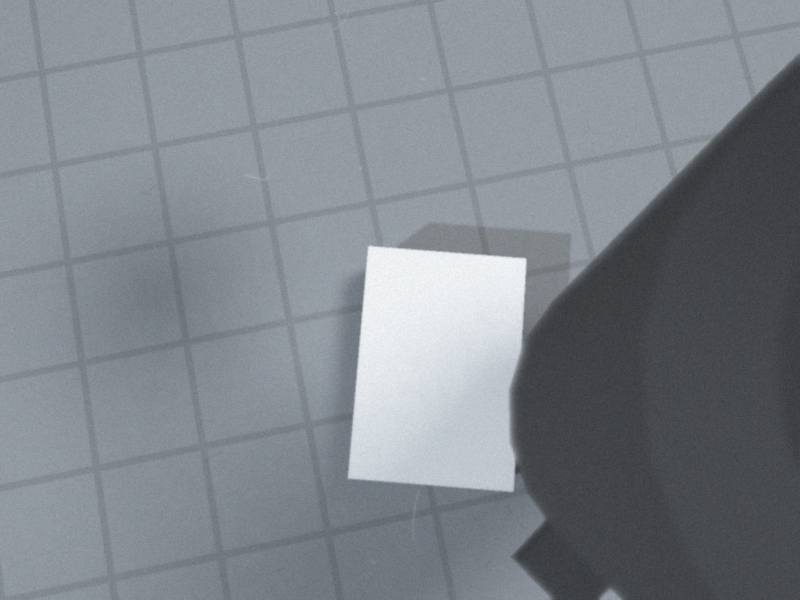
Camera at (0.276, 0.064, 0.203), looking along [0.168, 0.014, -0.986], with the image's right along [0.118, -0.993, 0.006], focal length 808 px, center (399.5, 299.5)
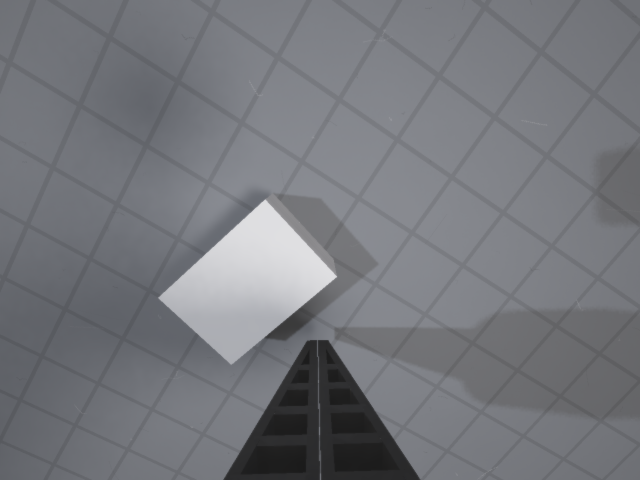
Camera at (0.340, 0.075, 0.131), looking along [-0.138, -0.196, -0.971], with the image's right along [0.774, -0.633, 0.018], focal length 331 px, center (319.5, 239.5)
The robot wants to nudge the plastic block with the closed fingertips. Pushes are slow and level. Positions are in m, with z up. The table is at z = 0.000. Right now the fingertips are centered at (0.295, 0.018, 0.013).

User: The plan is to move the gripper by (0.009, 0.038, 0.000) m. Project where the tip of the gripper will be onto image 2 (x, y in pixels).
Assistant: (272, 262)

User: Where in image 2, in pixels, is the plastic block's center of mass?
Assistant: (252, 276)

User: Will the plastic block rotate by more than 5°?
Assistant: Yes.

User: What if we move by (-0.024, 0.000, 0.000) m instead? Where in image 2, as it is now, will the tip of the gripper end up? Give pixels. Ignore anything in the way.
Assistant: (272, 380)

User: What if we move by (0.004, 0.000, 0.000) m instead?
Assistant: (326, 340)

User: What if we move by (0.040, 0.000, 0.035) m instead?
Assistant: (431, 333)

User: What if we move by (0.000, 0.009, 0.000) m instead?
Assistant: (303, 330)

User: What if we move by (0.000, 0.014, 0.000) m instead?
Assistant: (294, 321)
